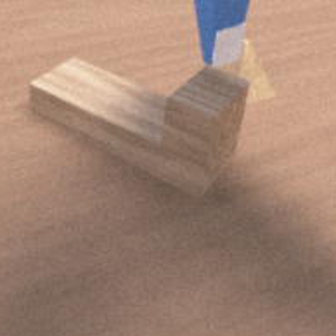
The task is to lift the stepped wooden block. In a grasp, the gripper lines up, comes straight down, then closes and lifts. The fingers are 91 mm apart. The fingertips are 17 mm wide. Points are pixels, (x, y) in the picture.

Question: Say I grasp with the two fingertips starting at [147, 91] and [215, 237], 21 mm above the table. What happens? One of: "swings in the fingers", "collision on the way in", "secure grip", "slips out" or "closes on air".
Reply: slips out
